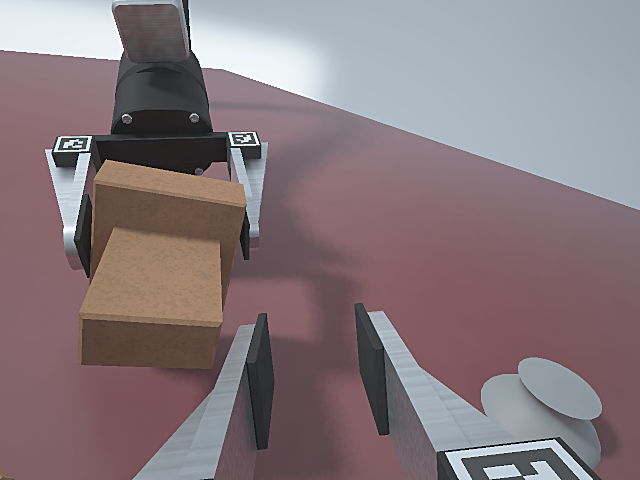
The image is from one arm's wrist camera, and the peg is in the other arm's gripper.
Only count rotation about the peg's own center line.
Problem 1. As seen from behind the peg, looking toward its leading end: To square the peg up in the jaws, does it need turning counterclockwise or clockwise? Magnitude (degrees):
12.8° clockwise
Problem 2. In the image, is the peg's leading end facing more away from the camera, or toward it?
Toward
